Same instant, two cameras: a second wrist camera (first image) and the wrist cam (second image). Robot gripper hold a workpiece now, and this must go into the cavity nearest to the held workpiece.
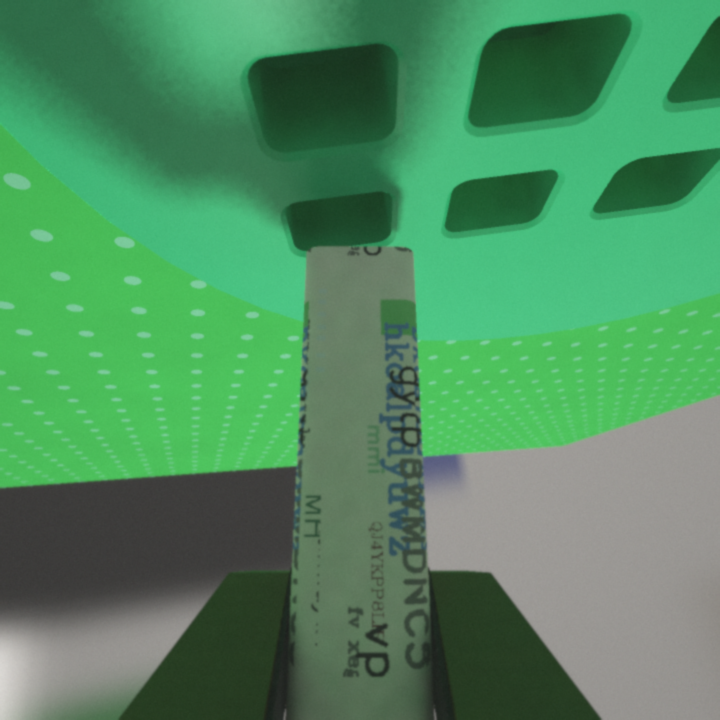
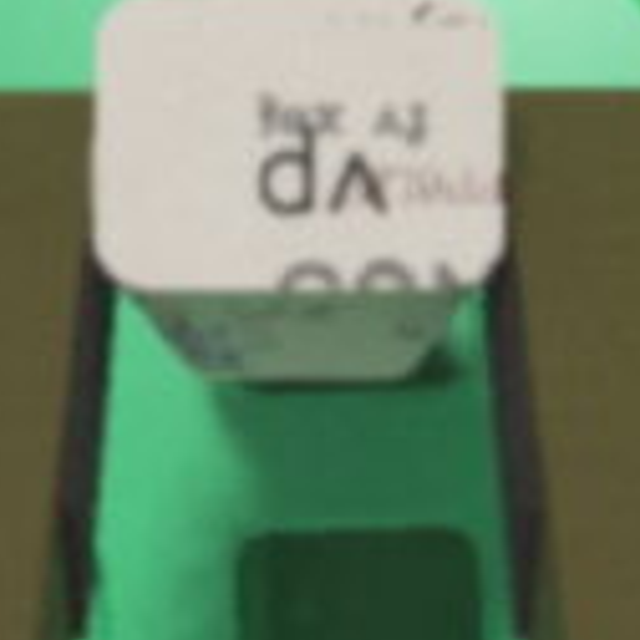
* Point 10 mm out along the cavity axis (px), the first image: [348, 275]
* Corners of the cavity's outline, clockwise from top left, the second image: [218, 211], [462, 198], [471, 386], [224, 396]
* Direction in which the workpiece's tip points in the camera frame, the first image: [0.00, -0.94, 0.34]
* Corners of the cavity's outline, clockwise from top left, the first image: [282, 207], [394, 193], [391, 244], [296, 256]
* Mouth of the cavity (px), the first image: [341, 227]
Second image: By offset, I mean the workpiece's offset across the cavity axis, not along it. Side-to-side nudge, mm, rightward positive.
2.2 mm
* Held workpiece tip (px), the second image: [299, 286]
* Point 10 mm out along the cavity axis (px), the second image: [327, 290]
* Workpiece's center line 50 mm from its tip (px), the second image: [298, 189]
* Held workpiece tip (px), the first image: [359, 267]
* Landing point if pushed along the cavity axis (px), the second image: [313, 293]
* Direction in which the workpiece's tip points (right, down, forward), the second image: [0.02, 0.14, 0.99]
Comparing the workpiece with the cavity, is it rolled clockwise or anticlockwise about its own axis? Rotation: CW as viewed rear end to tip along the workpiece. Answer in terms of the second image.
Clockwise
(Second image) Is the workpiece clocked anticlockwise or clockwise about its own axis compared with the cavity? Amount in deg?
Clockwise, 2 degrees
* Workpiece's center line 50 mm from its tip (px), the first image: [359, 590]
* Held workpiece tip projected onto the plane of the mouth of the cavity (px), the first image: [353, 227]
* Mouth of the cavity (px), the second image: [343, 298]
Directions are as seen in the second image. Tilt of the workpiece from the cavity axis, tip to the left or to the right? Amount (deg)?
Left, 7 degrees
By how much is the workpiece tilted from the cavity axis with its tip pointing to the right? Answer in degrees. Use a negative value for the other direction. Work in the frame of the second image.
-7
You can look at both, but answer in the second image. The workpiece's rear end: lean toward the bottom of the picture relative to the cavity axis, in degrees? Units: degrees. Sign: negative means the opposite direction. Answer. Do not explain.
-2
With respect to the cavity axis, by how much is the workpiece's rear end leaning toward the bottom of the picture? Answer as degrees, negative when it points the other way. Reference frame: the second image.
-2
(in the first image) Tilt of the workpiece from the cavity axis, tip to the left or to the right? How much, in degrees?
Right, 7 degrees
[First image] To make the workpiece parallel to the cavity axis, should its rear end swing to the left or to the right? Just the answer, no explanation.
Right
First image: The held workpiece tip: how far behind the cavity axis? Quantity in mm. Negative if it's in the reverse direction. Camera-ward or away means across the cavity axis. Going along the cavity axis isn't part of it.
0.5
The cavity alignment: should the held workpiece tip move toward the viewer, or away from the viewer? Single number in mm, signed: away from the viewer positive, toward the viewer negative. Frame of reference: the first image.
-0.5
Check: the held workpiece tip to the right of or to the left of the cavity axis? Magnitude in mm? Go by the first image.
Right, 2.2 mm
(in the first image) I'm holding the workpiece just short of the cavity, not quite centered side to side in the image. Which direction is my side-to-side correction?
Leftward.
